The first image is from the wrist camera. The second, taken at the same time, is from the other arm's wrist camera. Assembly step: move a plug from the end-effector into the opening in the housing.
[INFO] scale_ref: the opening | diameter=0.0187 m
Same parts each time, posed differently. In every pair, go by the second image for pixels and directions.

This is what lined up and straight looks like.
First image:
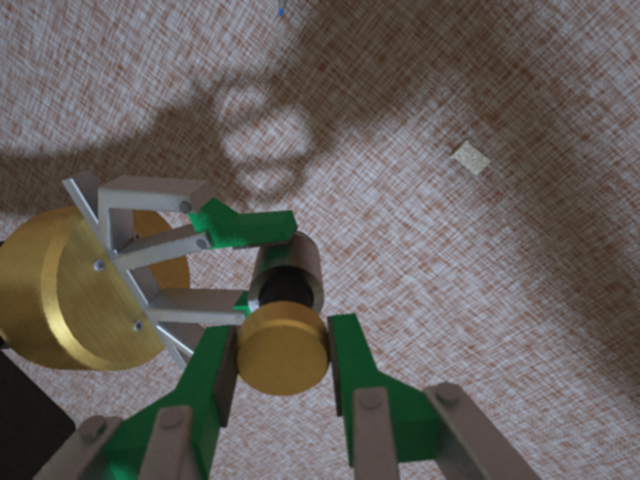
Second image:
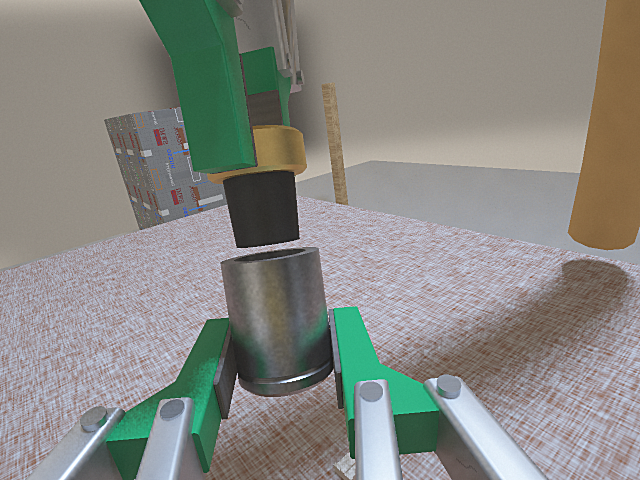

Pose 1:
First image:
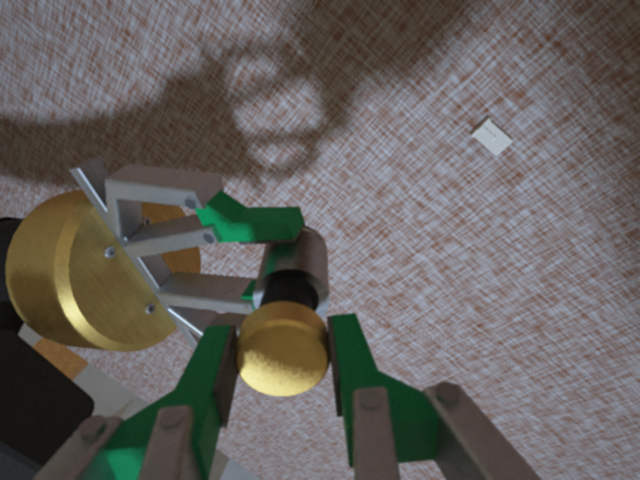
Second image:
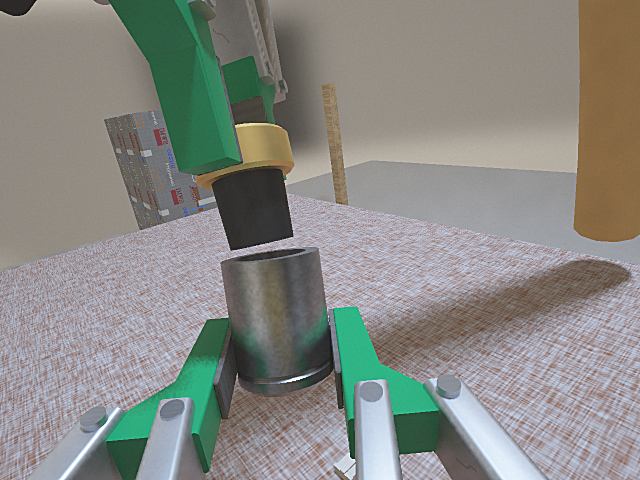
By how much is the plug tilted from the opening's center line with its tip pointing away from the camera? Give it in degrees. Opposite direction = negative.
-5

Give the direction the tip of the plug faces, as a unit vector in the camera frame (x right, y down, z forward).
[0.23, 0.97, 0.00]

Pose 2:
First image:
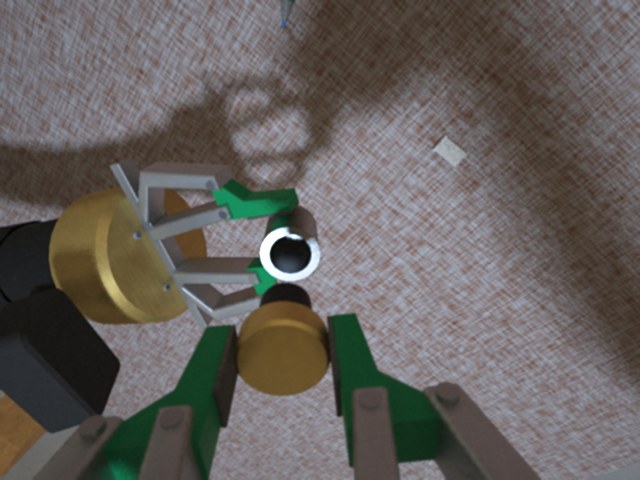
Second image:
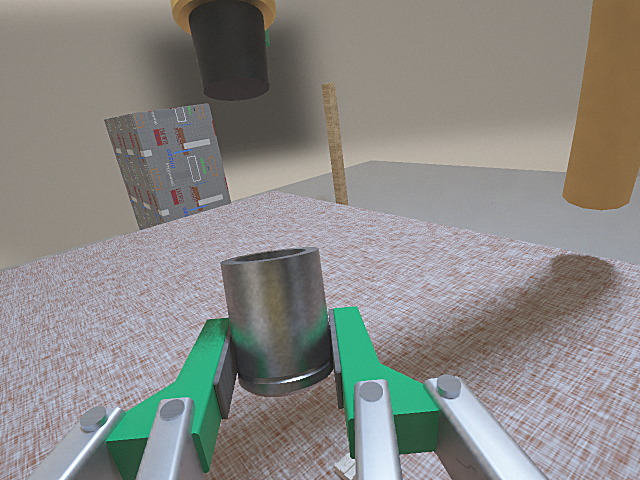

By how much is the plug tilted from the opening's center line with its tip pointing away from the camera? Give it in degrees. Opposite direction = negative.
0

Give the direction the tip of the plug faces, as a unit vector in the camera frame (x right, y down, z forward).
[0.13, 0.99, 0.07]
